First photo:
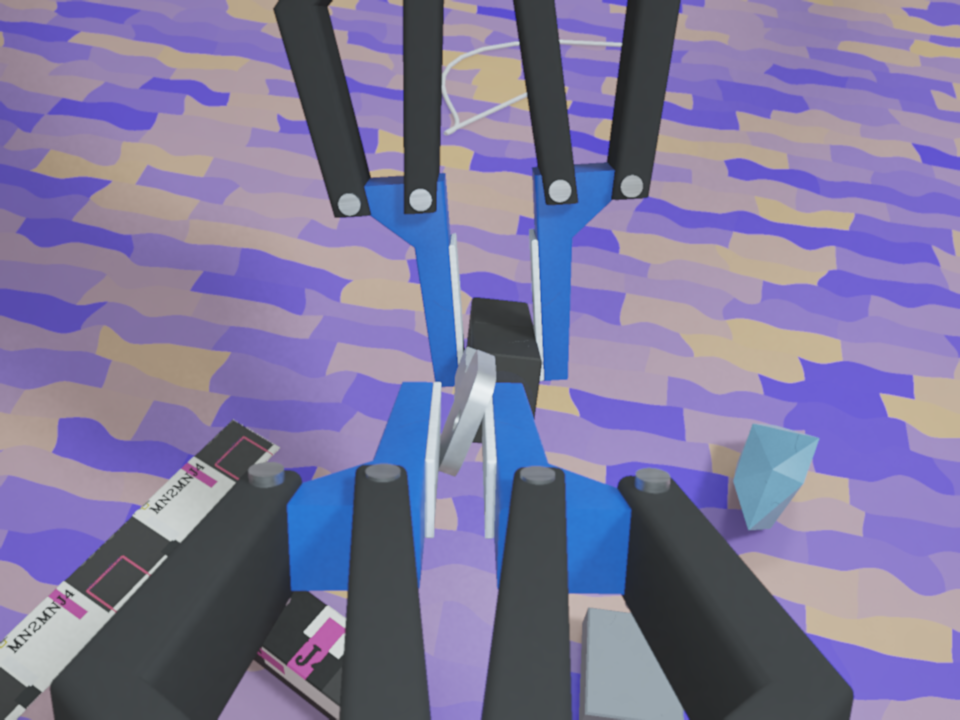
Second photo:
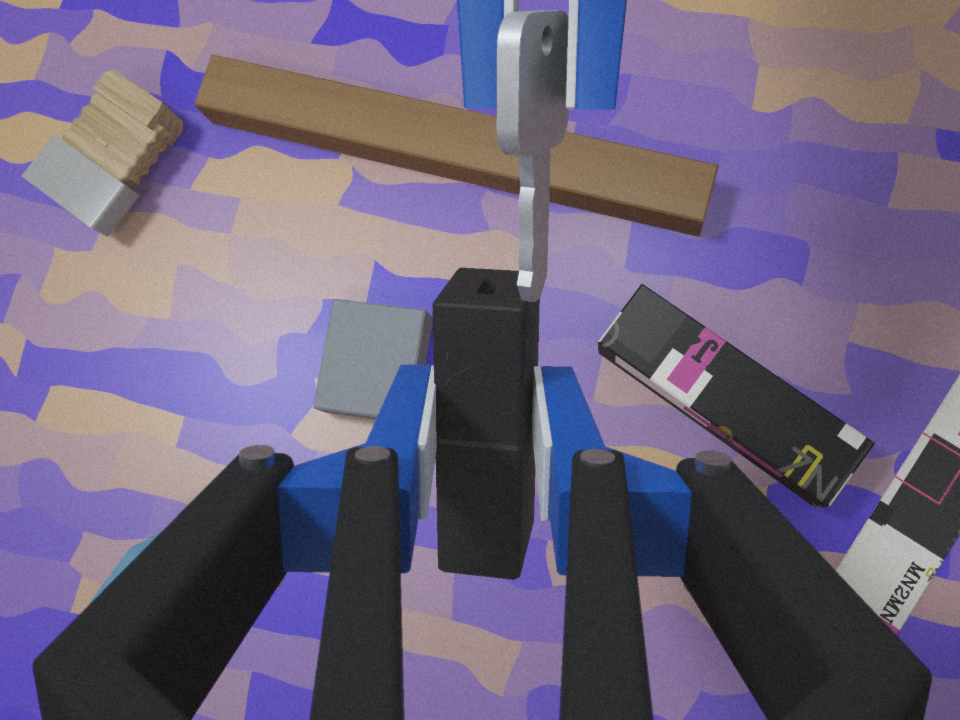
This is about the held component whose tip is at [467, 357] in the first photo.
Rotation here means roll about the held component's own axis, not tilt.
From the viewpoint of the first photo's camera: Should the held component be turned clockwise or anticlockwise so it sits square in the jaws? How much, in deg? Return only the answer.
anticlockwise, 20.5°

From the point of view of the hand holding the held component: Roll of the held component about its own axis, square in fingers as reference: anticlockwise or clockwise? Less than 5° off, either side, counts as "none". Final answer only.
clockwise

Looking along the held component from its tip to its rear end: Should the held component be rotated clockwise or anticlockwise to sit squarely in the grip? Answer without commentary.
clockwise
